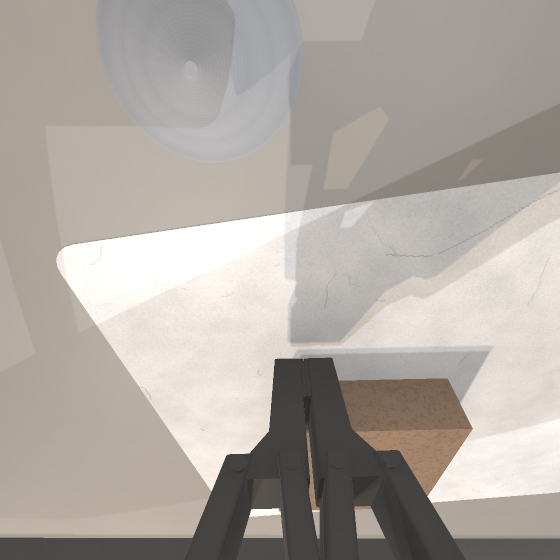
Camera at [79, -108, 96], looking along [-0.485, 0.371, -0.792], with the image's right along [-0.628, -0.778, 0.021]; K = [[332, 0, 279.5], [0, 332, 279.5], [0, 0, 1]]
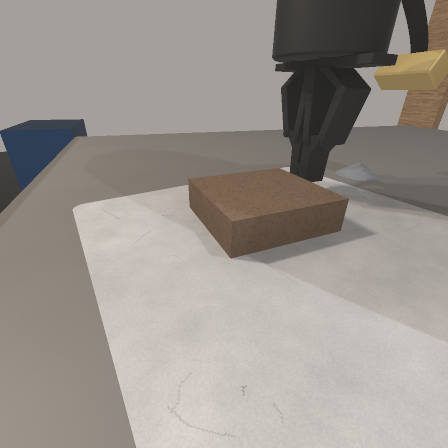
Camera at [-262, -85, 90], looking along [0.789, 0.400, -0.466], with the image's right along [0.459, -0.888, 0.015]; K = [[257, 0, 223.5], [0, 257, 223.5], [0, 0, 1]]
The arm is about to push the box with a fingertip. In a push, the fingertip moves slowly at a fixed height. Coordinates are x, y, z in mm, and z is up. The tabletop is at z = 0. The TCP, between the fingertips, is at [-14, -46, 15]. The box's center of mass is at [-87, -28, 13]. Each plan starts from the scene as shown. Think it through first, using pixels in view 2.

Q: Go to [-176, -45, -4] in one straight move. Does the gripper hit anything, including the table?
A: Path of the gripper's tip: [305, 178] to [227, 302]
Height above the table: 15 mm to -4 mm
After 18 mm, a finger hits the box at [298, 191].
Answer: Yes.

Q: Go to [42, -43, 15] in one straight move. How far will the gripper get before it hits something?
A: Path of the gripper's tip: [305, 178] to [312, 164]
Height above the table: 15 mm to 15 mm
Nothing is in the way.
Answer: All the way

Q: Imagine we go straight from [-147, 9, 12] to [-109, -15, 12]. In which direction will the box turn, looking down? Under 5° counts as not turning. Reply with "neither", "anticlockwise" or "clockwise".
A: Center of mass: [260, 203]
Path: [174, 225] to [232, 211]
The line of the push goes through the center of mass.
That leaves almost no lever to turn it.
Answer: neither

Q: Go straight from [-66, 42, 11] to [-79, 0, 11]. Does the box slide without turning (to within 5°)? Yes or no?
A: Center of mass: [260, 203]
Path: [197, 183] to [232, 195]
The line of the push goes through the center of mass.
That leaves almost no lever to turn it.
Answer: Yes

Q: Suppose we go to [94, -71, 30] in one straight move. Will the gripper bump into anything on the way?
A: Path of the gripper's tip: [305, 178] to [346, 145]
Height above the table: 15 mm to 30 mm
Nothing is in the way.
Answer: No.

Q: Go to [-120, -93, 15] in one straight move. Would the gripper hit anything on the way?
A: Path of the gripper's tip: [305, 178] to [350, 242]
Height above the table: 15 mm to 15 mm
After 30 mm, a finger hits the box at [311, 195].
Answer: Yes
